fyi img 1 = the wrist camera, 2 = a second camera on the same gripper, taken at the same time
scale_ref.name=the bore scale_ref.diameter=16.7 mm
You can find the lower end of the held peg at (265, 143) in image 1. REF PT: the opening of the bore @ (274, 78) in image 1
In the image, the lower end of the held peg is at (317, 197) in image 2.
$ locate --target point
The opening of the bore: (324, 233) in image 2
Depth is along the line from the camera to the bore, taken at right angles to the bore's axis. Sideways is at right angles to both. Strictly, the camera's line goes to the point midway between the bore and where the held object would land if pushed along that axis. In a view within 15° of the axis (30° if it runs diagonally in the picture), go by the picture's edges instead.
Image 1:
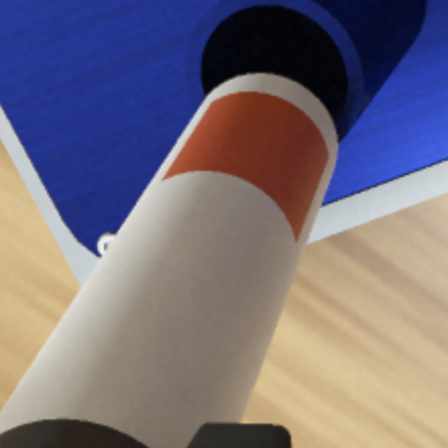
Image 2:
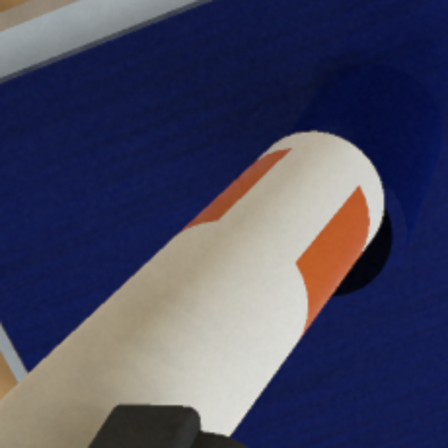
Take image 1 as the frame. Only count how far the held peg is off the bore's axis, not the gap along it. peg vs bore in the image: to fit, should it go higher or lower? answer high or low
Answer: high

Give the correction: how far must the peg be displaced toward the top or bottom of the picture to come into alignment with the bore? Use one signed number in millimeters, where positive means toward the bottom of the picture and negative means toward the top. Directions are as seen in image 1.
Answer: -6.1 mm

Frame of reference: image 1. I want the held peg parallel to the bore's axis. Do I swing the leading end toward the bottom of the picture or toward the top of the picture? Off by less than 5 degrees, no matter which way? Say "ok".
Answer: ok
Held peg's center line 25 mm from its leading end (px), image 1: (229, 216)
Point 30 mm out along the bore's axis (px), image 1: (202, 151)
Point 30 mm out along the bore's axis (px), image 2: (280, 324)
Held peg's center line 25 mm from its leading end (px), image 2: (258, 265)
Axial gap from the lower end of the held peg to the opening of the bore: 5.1 mm
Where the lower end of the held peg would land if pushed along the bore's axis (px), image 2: (324, 184)
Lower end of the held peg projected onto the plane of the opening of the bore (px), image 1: (276, 131)
